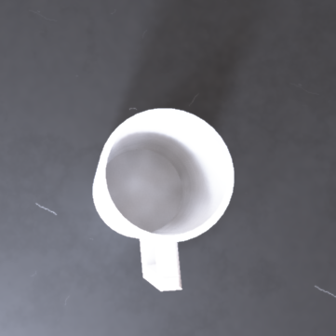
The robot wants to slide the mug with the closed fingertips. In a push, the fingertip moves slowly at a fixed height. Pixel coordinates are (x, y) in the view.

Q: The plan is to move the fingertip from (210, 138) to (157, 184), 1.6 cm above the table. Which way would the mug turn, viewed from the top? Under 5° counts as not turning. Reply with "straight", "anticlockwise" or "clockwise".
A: straight
